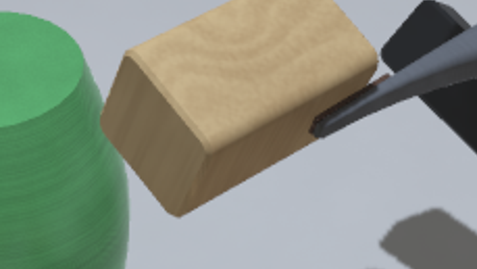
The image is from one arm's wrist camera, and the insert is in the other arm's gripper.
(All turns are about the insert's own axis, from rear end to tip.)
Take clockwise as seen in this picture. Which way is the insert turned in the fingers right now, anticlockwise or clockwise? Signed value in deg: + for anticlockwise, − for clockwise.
-5
